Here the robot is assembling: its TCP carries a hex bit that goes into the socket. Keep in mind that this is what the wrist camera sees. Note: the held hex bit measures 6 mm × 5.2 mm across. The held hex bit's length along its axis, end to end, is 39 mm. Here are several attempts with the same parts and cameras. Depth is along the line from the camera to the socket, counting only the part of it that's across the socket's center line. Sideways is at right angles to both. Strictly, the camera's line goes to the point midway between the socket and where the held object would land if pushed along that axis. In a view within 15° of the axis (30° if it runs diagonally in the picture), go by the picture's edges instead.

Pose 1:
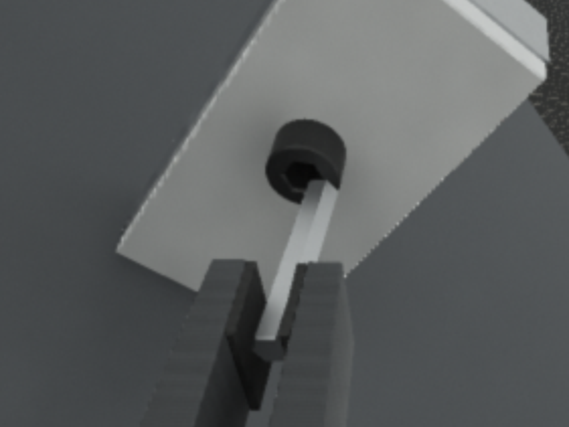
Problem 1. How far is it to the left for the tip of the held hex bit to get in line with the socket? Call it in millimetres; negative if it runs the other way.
+4
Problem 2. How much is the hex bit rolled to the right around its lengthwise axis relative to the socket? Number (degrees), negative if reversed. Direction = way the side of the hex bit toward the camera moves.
-15
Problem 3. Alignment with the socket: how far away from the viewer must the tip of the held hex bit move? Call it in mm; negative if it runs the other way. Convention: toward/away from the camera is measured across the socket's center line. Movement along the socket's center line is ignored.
-1
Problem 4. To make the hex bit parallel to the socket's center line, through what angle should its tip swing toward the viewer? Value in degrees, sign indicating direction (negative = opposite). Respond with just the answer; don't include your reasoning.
+2

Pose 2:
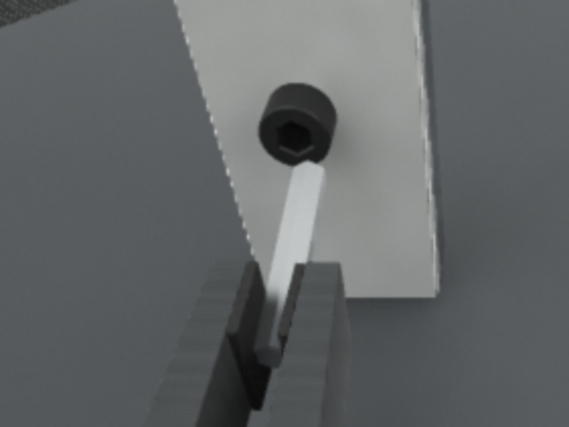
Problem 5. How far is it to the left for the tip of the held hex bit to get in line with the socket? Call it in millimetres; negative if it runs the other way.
+4
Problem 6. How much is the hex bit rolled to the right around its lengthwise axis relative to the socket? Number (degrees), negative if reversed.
+3
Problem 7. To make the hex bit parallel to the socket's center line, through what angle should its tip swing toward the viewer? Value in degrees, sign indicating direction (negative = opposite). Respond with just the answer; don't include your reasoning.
-7

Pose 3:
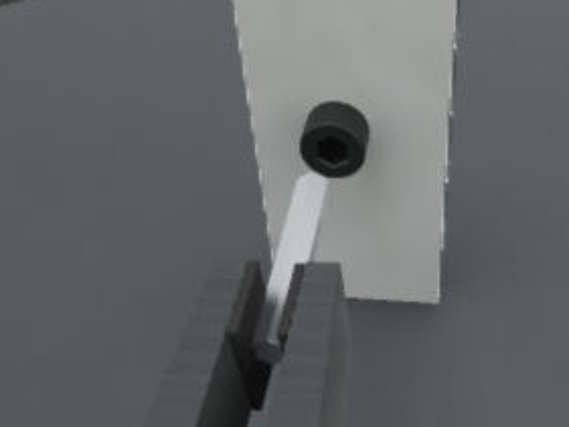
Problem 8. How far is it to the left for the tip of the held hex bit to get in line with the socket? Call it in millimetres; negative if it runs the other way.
-2
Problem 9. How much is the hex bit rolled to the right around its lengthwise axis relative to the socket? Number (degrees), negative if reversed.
-3
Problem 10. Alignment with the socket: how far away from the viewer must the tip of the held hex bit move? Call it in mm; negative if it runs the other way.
+6
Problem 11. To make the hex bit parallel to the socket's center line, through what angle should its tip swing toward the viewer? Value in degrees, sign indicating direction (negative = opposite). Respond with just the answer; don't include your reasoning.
-2

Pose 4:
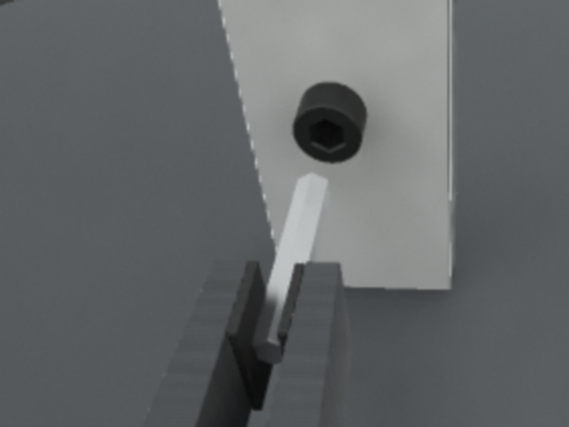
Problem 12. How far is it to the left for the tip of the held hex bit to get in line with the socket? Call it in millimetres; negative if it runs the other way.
0
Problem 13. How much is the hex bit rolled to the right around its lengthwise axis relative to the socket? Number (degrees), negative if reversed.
0
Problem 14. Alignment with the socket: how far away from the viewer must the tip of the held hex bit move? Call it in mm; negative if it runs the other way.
0
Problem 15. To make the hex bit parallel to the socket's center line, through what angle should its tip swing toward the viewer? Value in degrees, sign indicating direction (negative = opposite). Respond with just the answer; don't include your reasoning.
0

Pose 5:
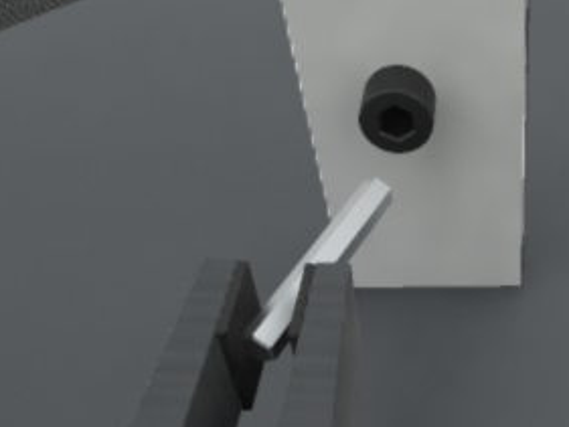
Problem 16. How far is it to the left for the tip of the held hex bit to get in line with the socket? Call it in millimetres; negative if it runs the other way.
-1
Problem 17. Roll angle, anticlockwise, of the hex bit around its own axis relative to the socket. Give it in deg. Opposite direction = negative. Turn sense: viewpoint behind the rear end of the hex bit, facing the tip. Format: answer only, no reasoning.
-1
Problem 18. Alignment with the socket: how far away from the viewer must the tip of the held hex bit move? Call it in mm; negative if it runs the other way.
-7
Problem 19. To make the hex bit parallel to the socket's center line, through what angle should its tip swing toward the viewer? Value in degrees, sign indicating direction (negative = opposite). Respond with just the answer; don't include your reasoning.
-6

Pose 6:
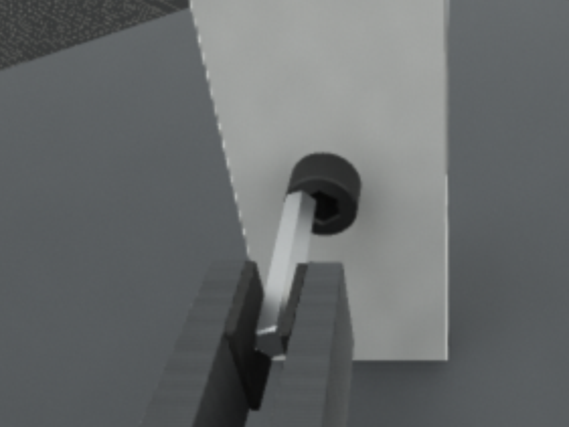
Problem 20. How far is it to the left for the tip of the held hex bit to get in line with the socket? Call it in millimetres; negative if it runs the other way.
-4
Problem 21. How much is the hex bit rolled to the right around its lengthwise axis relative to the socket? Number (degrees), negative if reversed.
+14
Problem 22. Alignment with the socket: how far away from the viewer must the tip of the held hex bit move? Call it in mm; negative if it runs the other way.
0
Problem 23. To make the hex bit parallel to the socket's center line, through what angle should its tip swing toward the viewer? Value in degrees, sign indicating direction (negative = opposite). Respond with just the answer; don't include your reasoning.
+5
